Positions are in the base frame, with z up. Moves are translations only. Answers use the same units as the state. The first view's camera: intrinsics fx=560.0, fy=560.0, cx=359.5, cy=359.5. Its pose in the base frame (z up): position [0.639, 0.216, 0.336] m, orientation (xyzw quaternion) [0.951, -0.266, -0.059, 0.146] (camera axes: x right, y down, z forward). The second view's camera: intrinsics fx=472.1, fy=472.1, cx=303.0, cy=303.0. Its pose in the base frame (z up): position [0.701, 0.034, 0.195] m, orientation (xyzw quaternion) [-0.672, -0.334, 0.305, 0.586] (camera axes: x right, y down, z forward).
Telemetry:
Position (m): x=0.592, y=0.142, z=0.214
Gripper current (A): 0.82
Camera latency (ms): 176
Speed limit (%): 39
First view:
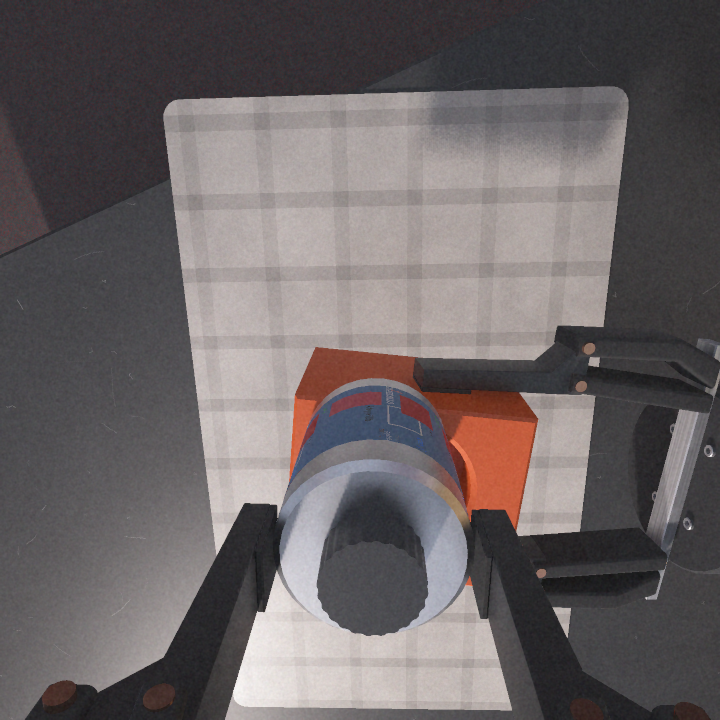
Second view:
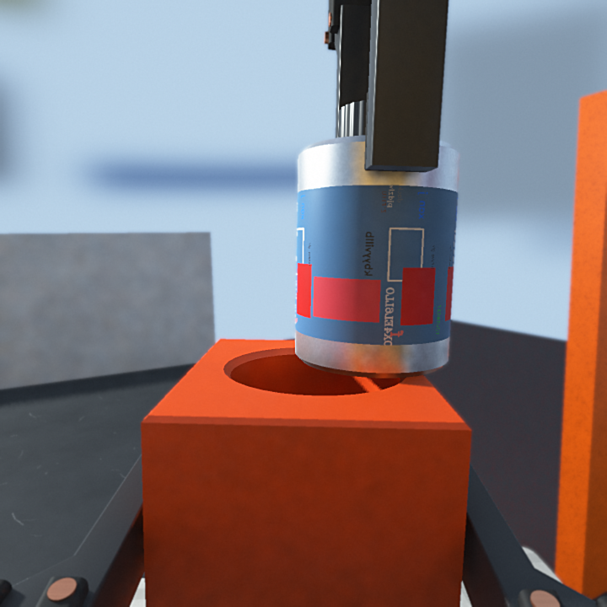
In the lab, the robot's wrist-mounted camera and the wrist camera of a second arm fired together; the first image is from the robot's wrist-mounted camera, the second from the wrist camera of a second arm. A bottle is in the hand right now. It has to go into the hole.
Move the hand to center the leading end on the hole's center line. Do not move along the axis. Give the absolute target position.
x=0.590, y=0.121, z=0.215
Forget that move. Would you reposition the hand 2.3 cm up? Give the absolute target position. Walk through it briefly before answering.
Now at x=0.592, y=0.142, z=0.214
Move by x=0.000, y=0.000, z=0.023
x: 0.592 + 0.000 = 0.592
y: 0.142 + 0.000 = 0.142
z: 0.214 + 0.023 = 0.237
=> x=0.592, y=0.142, z=0.237
